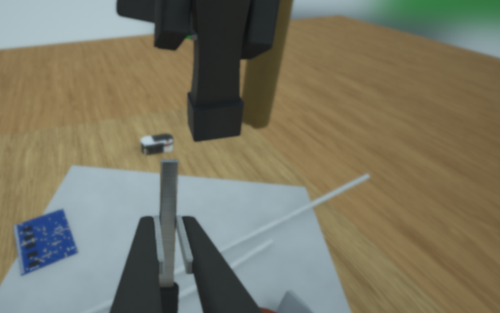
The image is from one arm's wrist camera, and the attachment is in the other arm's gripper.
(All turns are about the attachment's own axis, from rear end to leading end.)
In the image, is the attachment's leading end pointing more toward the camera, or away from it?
away
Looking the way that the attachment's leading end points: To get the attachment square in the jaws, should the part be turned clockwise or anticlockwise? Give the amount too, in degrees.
clockwise, 5 degrees
